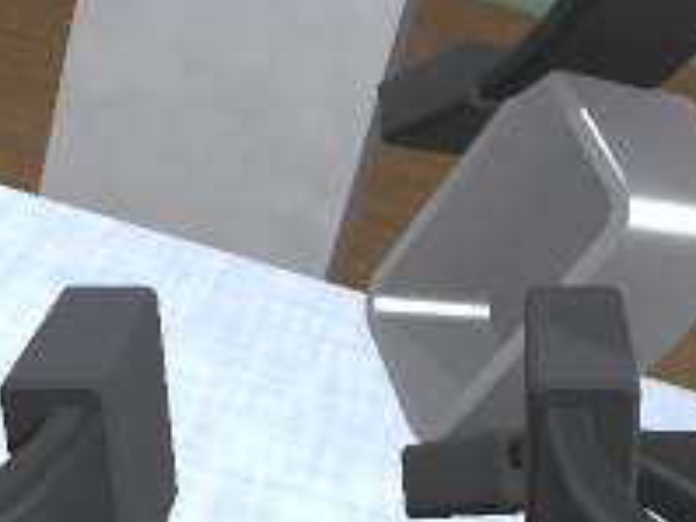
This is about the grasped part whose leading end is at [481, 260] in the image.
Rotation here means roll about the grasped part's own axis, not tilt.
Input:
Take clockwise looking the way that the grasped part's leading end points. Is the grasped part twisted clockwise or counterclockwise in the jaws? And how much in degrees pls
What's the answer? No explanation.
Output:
28° clockwise
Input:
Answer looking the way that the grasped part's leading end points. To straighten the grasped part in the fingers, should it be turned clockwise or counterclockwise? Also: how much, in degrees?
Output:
28° counterclockwise
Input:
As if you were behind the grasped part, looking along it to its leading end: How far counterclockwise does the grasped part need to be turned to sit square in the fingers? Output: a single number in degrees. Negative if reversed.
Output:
+28
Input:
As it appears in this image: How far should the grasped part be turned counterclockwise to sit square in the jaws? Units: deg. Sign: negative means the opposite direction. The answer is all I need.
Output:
-28
